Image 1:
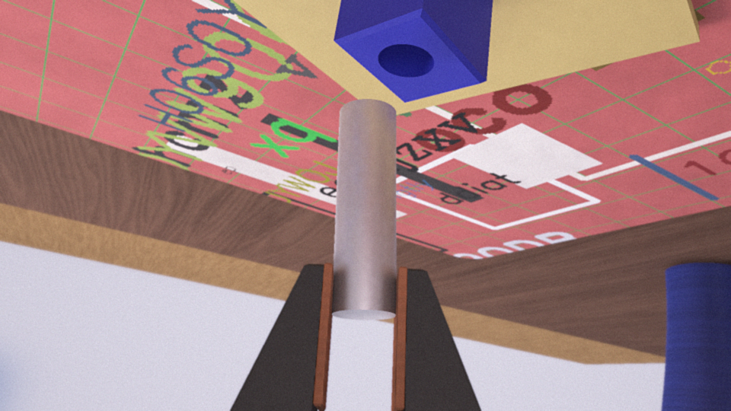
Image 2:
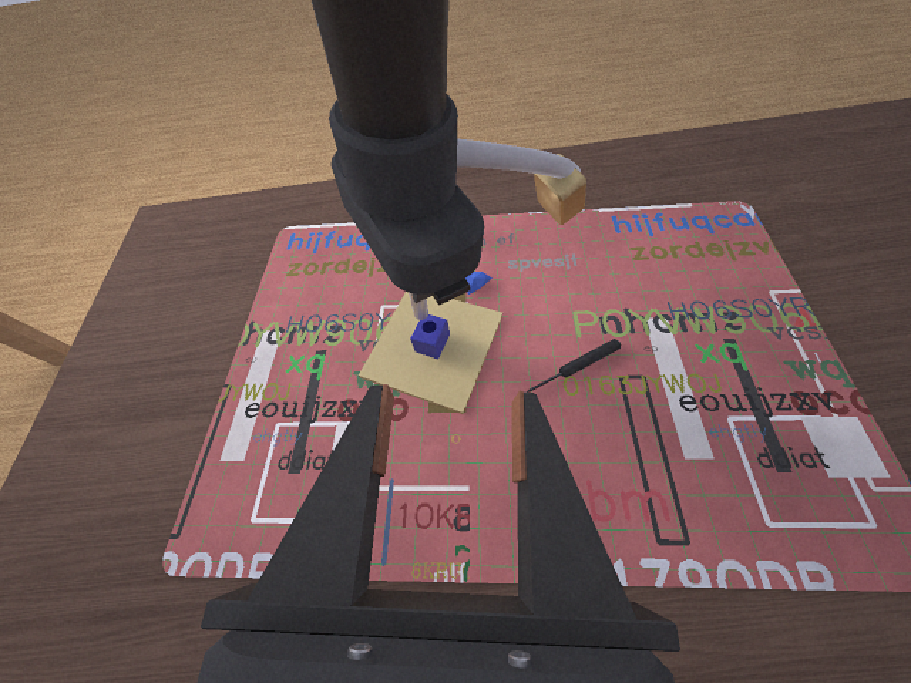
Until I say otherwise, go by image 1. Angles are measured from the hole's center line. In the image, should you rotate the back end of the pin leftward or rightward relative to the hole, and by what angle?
Leftward, 7°

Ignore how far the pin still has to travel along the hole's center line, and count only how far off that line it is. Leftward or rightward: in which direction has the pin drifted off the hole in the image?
Leftward

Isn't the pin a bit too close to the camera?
No

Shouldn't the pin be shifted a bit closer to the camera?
Yes
